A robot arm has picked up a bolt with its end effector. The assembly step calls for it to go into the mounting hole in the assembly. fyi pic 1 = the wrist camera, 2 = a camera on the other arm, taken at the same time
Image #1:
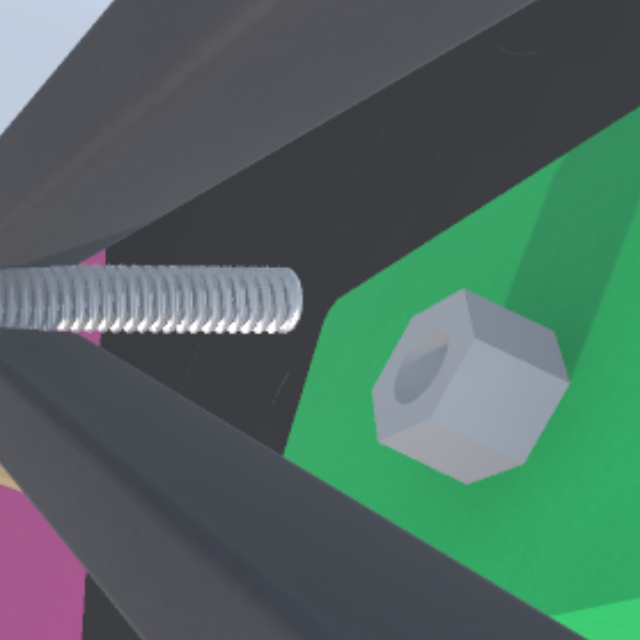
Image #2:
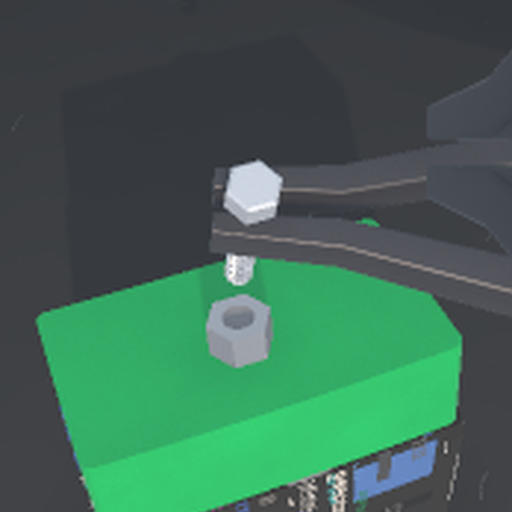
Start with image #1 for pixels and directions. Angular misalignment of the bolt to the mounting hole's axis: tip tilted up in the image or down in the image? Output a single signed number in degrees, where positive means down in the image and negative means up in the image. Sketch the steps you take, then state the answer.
Tip at (286, 300)
20 mm back along its center line: (69, 298)
If it were straight, that would be at (80, 201)
The difference has a component of 90.4 px down in the image
At about 11.58 px/mm, that's 90.4 / 11.58 = 7.8 mm
Its rear end leans asin(7.8 / 20) = 23° that way, so its tip points up in the image
So: -23

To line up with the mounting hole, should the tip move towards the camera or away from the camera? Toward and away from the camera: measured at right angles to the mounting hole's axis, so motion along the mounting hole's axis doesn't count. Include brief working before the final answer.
Image #1: tip at (286, 300), mounting hole at (420, 365)
Image #2: tip at (238, 272), mounting hole at (238, 317)
Let g be the gap along the axis, d the offset away from image #1's camera, and s the offset downward in image #1
s ≈ -0.1 mm
In image #1 it looks 11.9 mm out along the axis: 0.92 g + 0.39 d = 11.9
In image #2 it looks 1.2 mm across the axis (right is positive): -0.96 d - 0.29 s = 1.2
Solving: g = 13.5 mm, d = -1.2 mm
So: Away

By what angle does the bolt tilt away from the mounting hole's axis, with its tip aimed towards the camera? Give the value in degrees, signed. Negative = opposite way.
-15
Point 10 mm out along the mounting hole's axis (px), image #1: (317, 316)
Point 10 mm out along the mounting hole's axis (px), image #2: (234, 284)
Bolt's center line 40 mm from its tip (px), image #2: (253, 188)
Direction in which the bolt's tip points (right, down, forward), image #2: [-0.15, 0.49, 0.86]
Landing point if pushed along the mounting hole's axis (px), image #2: (243, 317)
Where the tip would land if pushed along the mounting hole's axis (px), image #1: (426, 366)

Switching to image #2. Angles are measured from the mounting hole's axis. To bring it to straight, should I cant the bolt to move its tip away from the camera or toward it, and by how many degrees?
Tip toward the camera, 26°

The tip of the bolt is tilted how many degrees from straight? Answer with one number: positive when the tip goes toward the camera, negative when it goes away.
-26°
